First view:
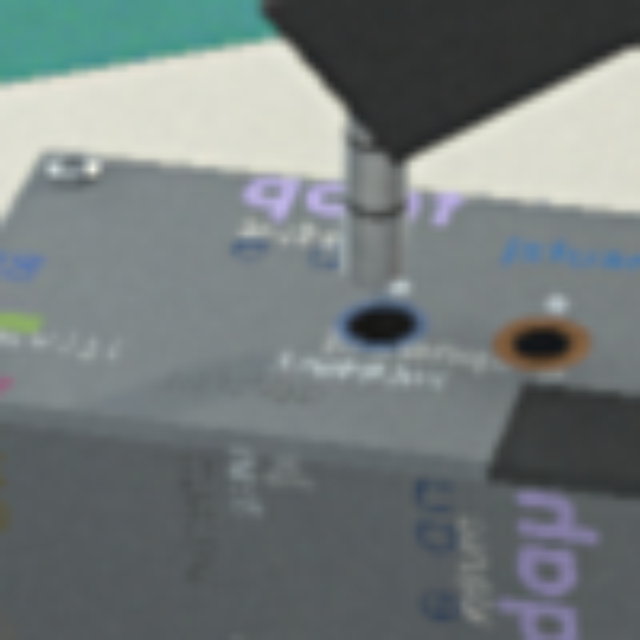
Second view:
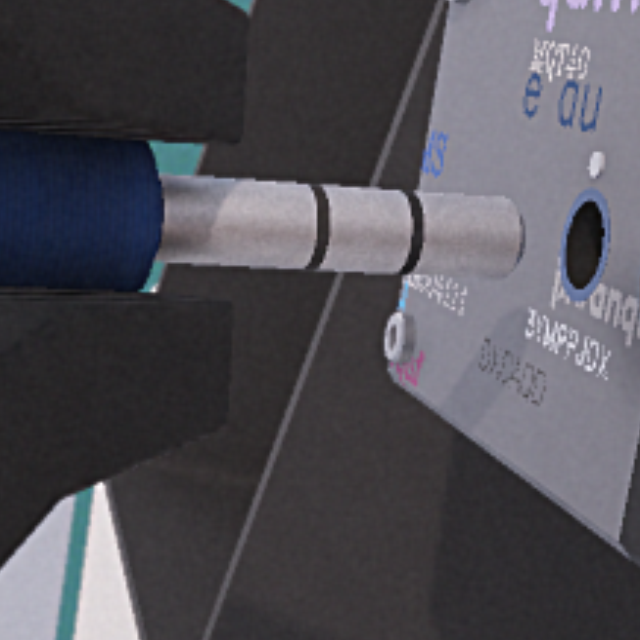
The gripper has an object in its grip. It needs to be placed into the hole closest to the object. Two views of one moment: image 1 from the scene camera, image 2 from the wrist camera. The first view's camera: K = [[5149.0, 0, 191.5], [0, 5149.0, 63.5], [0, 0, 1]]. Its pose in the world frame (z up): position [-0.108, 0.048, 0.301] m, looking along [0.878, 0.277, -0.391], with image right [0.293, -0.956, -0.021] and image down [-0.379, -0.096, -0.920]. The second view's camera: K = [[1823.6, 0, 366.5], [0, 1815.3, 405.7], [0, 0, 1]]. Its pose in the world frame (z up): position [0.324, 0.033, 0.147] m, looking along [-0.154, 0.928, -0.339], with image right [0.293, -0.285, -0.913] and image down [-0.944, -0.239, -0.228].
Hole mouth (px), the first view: [381, 325]
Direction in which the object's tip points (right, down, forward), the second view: [0.92, 0.02, 0.38]

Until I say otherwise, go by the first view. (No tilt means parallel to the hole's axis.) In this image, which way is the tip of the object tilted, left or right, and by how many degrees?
Left, 4.0 degrees

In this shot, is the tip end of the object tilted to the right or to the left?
It's tilted to the left.
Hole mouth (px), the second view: [584, 245]
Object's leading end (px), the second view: [512, 239]
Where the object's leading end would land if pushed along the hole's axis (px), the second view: [581, 248]
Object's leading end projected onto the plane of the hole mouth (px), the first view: [375, 326]
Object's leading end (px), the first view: [373, 275]
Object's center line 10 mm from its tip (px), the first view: [376, 190]
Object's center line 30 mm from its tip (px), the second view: [138, 216]
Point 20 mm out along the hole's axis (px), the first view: [372, 147]

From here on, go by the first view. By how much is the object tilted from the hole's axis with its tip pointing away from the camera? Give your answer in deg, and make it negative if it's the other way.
4.4
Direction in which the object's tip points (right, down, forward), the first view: [-0.01, 0.82, 0.58]
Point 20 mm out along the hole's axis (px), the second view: [343, 213]

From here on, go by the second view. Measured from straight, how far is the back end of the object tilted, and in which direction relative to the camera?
4.7°, toward the camera

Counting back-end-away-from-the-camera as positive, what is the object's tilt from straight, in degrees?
-4.7 degrees
